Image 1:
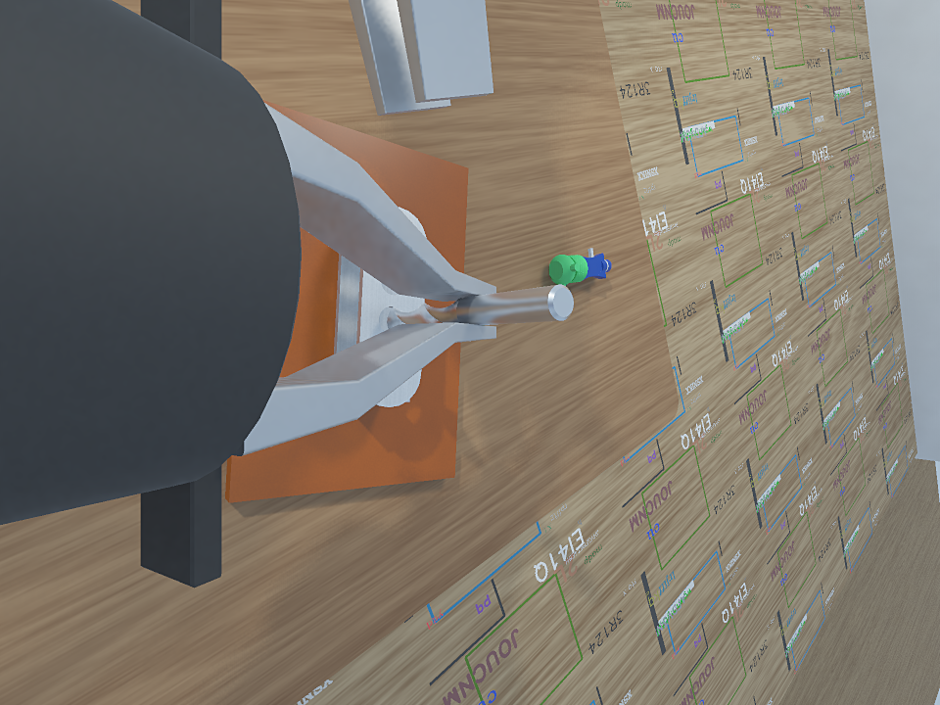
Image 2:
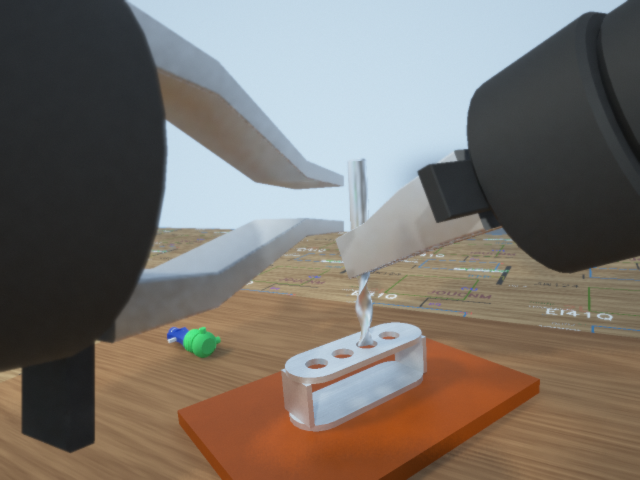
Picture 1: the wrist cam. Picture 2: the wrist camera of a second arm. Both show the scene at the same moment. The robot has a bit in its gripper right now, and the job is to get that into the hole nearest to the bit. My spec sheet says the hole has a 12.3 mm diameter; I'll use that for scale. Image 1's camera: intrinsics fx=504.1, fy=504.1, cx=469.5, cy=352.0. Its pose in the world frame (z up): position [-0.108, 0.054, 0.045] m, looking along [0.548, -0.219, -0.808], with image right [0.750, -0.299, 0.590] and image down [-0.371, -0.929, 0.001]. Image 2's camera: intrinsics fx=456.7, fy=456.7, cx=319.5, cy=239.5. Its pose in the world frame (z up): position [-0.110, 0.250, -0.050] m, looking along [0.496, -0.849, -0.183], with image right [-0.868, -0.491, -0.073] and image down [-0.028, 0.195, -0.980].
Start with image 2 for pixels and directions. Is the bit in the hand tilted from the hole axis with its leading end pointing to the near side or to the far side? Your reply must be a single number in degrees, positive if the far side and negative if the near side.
0
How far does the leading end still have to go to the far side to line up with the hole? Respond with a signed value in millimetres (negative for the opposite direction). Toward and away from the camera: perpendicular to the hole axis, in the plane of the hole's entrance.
0
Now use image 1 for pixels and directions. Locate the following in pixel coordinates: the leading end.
(392, 318)
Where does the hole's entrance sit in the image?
(391, 320)
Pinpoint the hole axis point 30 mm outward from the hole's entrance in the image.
(426, 316)
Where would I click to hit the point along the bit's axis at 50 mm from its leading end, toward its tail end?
(455, 312)
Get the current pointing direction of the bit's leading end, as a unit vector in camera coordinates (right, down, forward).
[-0.59, -0.01, 0.81]
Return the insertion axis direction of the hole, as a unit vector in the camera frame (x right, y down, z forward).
[-0.59, 0.00, 0.81]
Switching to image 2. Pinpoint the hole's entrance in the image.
(366, 344)
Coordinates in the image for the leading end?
(365, 344)
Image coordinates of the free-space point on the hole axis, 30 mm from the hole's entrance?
(363, 293)
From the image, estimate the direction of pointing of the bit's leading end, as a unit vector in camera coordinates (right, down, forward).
[0.06, 0.98, 0.18]
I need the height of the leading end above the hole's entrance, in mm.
0 mm
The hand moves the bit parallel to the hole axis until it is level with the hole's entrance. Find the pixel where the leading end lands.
(365, 344)
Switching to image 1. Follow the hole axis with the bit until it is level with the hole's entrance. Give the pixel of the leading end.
(391, 318)
